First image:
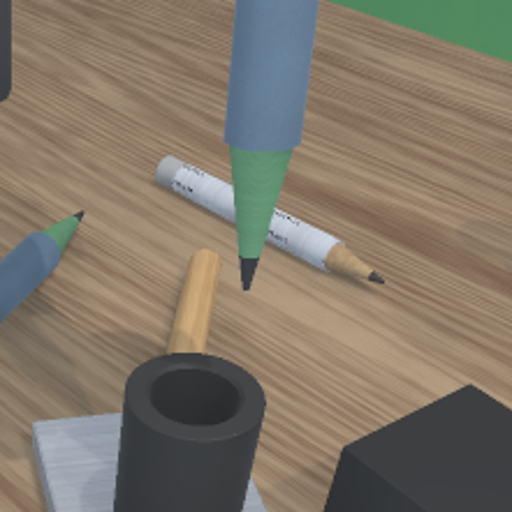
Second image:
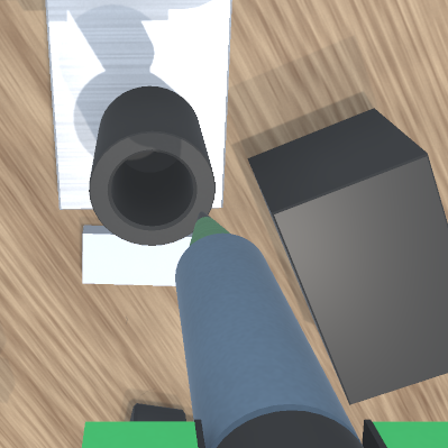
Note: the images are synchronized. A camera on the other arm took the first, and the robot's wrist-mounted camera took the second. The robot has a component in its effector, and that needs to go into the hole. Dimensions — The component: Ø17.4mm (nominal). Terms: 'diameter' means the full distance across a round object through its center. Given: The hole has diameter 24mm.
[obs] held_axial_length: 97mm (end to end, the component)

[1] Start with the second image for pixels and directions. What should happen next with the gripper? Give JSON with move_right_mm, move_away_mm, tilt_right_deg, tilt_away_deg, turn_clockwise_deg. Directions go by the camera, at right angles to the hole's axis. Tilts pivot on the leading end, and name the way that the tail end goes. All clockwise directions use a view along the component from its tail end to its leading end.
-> {"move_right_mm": -12.3, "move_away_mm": 4.9, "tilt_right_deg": -1, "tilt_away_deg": 10, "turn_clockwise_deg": 0}
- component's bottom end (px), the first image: (245, 289)
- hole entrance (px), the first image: (194, 393)
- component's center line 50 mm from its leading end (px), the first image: (268, 81)
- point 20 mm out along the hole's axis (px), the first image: (204, 331)
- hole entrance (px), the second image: (152, 191)
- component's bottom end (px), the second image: (202, 214)
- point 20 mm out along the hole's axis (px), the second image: (153, 224)
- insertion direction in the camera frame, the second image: [0.00, -0.37, 0.93]
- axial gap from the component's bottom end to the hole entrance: 27.1 mm
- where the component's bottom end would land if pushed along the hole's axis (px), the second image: (192, 170)
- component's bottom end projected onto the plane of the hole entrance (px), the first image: (229, 374)
